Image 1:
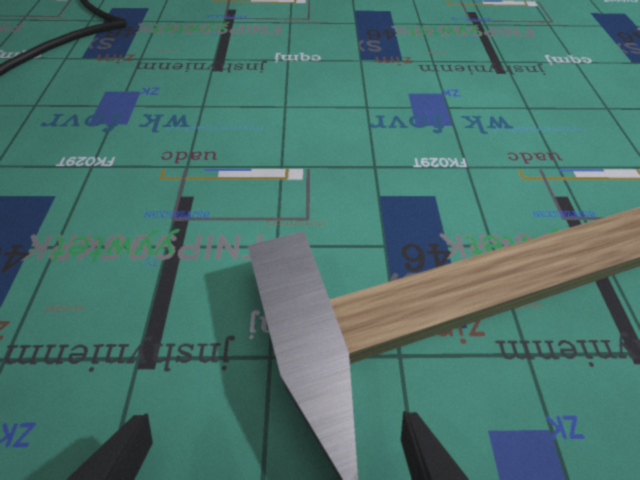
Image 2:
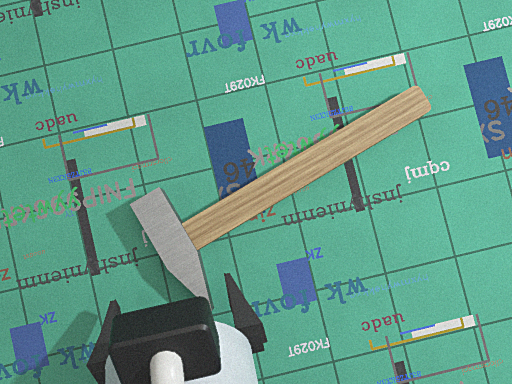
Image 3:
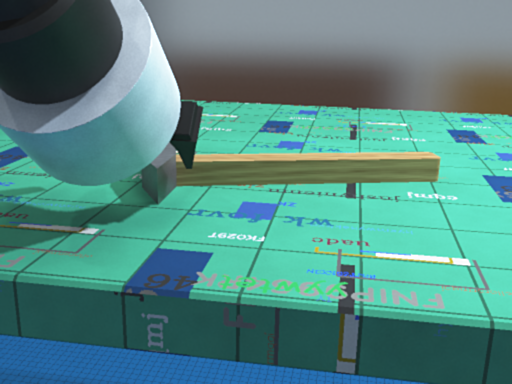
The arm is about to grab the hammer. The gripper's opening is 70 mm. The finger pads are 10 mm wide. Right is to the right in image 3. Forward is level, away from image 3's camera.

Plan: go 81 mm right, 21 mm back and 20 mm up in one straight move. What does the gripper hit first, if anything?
Nothing
